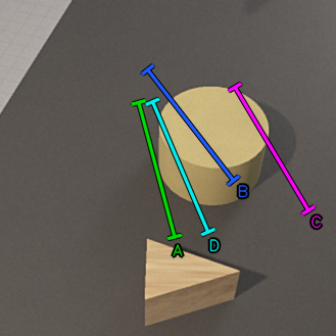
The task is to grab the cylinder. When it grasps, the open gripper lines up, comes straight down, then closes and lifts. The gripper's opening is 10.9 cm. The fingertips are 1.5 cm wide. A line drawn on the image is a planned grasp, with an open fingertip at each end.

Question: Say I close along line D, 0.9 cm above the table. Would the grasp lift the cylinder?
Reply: Yes.
